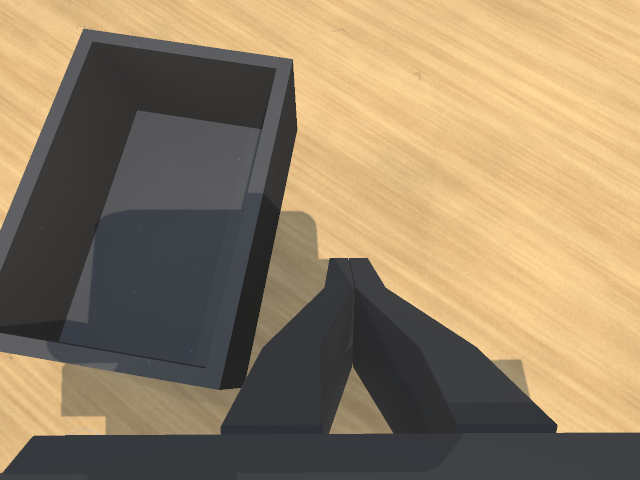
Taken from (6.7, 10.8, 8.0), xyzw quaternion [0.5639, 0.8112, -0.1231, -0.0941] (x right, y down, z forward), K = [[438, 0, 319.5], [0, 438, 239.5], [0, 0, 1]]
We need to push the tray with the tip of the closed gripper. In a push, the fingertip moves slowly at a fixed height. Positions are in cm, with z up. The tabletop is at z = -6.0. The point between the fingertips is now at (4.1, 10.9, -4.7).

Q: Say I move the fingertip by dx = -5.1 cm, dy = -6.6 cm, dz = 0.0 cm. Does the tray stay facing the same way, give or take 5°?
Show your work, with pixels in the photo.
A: The push goes from (347, 293) to (215, 88).
In the photo, it goes mostly up.
The center of mass is at (169, 216).
The push's line passes right of the center of mass.
Pushing up, right of the center of mass, turns it counterclockwise.
Answer: No

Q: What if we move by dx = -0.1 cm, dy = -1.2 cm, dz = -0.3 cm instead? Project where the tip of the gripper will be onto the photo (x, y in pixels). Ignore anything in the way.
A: (311, 278)

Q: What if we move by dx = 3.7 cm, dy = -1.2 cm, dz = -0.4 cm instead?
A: (262, 404)
